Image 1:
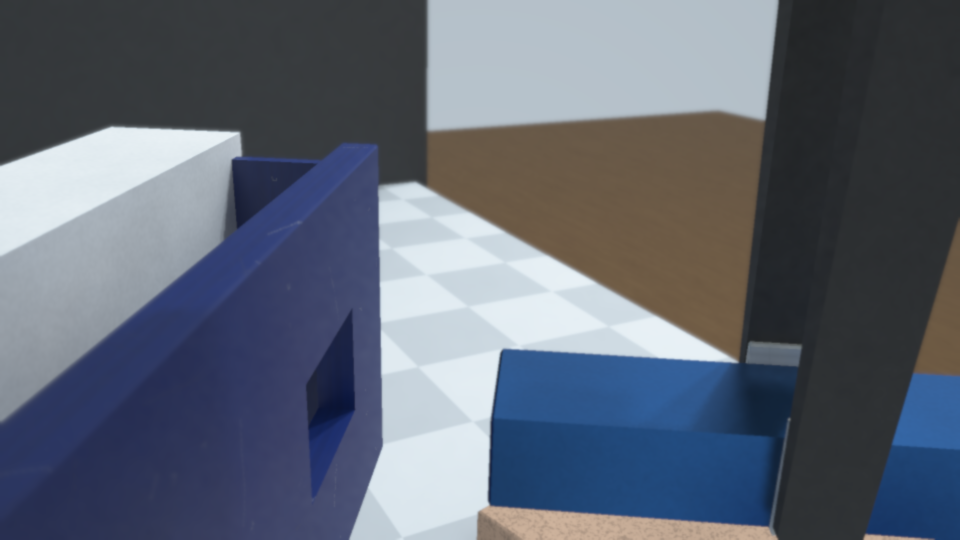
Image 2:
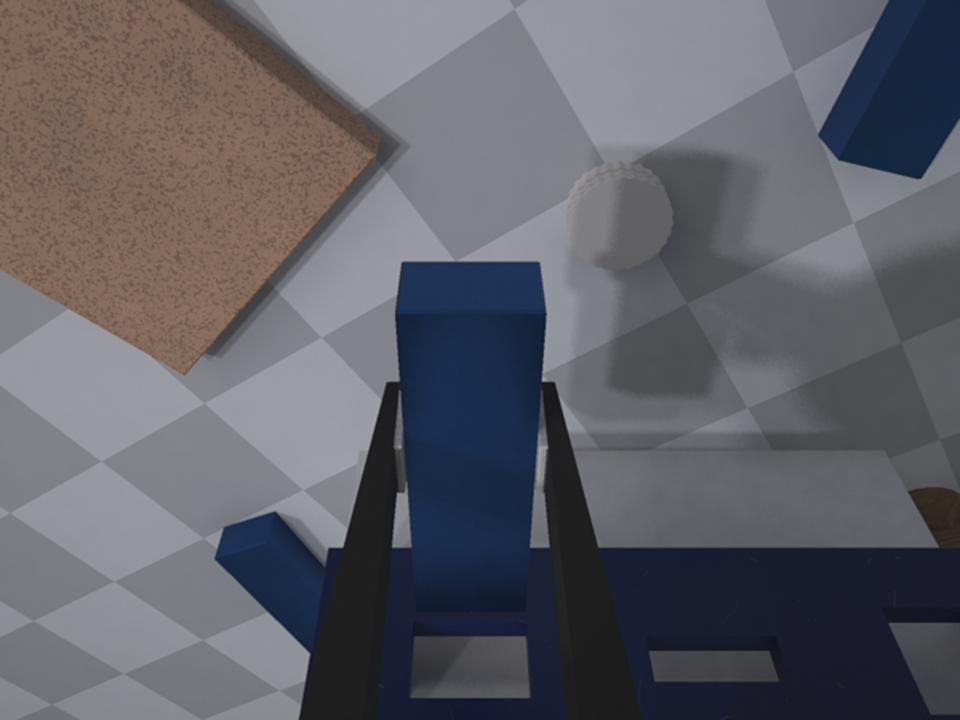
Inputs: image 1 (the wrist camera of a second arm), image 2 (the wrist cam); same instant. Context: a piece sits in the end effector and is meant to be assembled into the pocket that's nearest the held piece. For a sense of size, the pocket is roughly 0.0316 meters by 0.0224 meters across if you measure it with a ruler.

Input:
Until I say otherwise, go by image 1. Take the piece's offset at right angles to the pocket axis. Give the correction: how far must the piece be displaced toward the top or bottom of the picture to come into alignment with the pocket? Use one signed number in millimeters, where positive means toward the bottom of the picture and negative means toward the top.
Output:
-2 mm
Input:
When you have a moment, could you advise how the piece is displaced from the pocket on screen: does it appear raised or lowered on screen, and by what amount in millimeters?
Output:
Lowered, 2 mm
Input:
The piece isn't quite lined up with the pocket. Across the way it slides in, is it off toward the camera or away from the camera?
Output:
away
